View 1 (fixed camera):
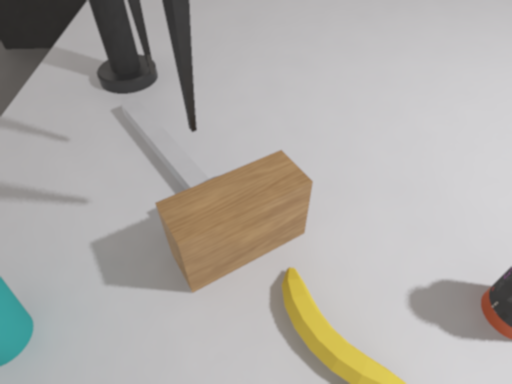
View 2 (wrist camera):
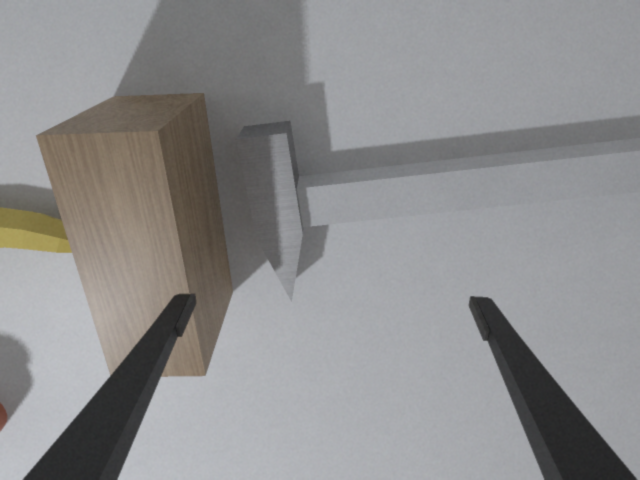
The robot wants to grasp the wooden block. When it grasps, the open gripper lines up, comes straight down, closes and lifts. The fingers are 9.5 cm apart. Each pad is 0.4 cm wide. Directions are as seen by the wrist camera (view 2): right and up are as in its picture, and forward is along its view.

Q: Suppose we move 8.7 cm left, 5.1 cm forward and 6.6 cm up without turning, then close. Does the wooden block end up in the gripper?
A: Yes.
